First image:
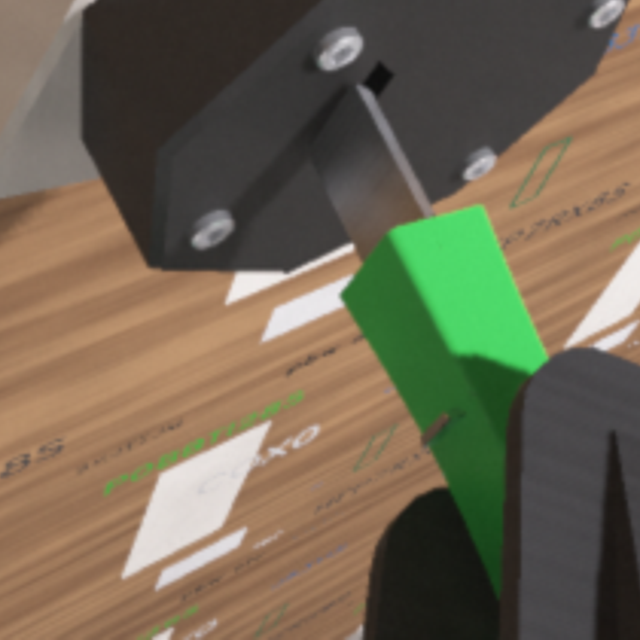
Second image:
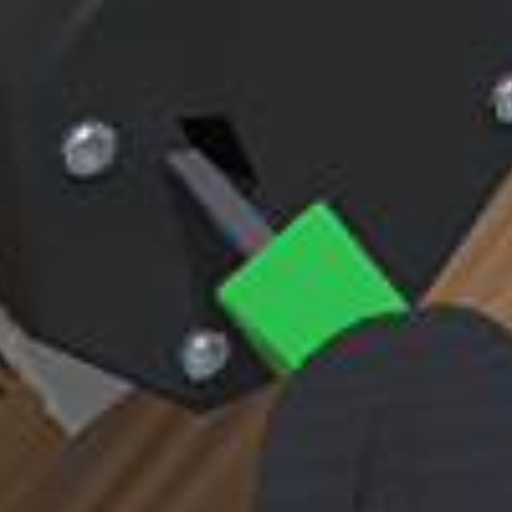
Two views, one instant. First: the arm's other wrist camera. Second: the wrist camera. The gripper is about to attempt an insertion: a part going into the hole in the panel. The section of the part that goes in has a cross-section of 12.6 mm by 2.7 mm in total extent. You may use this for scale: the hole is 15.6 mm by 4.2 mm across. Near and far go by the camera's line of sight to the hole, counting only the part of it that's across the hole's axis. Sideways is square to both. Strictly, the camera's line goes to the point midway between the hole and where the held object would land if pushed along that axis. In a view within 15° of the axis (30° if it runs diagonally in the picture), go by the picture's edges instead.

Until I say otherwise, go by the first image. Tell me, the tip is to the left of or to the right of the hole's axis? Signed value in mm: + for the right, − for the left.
-1.9
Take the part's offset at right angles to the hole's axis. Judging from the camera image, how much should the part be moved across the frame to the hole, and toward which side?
1.9 mm toward the right
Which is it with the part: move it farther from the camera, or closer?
Move it farther from the camera, 1.9 mm.
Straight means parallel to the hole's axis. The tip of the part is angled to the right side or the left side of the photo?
It is angled to the right side.
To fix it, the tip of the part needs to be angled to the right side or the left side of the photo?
It needs to be angled to the left side.
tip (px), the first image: (340, 114)
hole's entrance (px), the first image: (358, 106)
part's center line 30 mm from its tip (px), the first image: (474, 376)
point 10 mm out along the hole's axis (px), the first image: (407, 183)
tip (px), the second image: (204, 183)
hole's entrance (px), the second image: (224, 162)
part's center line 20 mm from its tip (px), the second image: (320, 311)
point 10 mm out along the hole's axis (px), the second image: (283, 214)
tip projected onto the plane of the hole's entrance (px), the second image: (201, 181)
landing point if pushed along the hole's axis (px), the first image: (338, 110)
